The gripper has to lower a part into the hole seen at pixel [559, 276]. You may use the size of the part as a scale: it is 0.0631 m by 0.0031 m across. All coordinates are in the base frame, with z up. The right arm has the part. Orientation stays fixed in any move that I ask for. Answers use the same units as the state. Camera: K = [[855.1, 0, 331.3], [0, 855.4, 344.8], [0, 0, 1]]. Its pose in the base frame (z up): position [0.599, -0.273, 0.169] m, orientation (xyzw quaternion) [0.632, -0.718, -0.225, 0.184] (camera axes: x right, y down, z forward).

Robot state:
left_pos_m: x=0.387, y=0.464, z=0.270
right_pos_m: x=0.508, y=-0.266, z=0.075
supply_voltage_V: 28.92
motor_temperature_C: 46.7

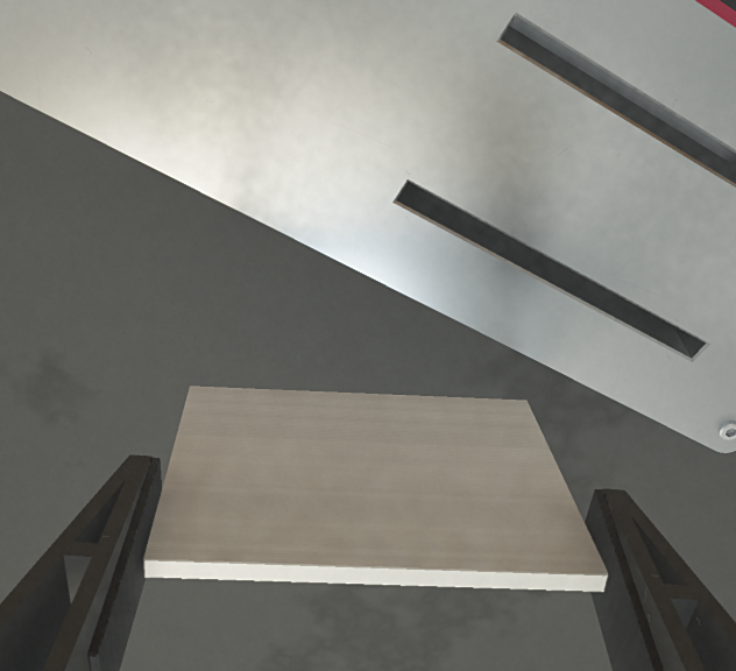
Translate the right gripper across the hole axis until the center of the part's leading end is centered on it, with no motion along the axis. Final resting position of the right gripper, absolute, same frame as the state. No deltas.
x=0.528, y=-0.303, z=0.075
